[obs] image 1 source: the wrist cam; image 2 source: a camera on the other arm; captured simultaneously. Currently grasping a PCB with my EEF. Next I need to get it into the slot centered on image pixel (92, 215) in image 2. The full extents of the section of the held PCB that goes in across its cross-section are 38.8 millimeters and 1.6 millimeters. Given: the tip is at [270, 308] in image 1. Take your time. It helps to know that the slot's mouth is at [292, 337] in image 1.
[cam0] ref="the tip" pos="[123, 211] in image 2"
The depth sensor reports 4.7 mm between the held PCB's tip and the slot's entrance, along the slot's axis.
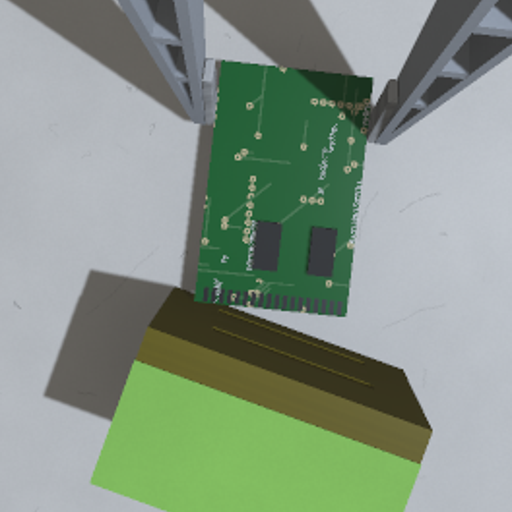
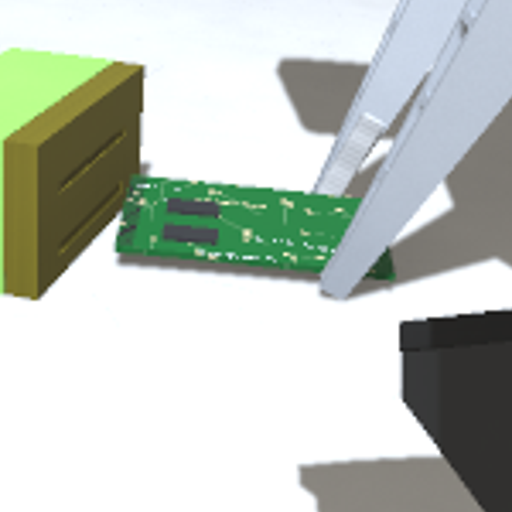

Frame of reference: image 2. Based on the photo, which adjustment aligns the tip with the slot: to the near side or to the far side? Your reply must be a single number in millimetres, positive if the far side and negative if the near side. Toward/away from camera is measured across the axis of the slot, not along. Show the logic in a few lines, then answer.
Image 2: tip at [123, 211], slot at [92, 215]
Image 1: tip at [270, 308], slot at [292, 337]
Let g be the gap along the axis, d the offset away from image 2's camera, and s the offset downward in image 2
s ≈ -2.2 mm
In image 2 it looks 6.8 mm out along the axis: 0.95 g + 0.32 d = 6.8
In image 1 it looks -7.7 mm across the axis (right is positive): -0.95 d + 0.3 s = -7.7
Solving: g = 4.7 mm, d = 7.4 mm
Answer: -7.4
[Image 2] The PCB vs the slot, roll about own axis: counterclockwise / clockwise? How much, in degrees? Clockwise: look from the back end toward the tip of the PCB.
Counterclockwise, 2°
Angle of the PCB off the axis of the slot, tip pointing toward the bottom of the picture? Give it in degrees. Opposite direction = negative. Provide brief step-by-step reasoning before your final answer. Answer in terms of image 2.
Tip at [123, 211]
50 mm back along its center line: [337, 232]
If it were straight, that would be at [335, 250]
The difference has a component of 18.8 px toward the top of the picture
At about 4.39 px/mm, that's 18.8 / 4.39 = 4.3 mm
Its back end leans asin(4.3 / 50) = 5° that way, so its tip points toward the bottom of the picture
Answer: 5
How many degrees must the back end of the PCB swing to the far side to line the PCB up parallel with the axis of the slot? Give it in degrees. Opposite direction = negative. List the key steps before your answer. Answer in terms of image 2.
If it were straight, the PCB would be seen about 73° from end-on
It's seen about 86° from end-on
Its back end leans 86 - 73 = 13° to the far side, so its tip points to the near side
Answer: -13
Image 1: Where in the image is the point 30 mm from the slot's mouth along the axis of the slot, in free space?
[333, 226]
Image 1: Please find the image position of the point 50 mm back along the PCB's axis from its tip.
[292, 114]
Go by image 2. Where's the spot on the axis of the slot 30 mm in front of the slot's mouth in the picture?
[220, 238]
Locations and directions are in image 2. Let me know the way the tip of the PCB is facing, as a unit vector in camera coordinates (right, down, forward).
[-0.99, -0.10, 0.04]
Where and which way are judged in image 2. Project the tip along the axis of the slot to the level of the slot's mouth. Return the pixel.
[104, 207]
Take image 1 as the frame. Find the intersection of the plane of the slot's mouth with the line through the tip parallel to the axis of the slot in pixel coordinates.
[264, 325]
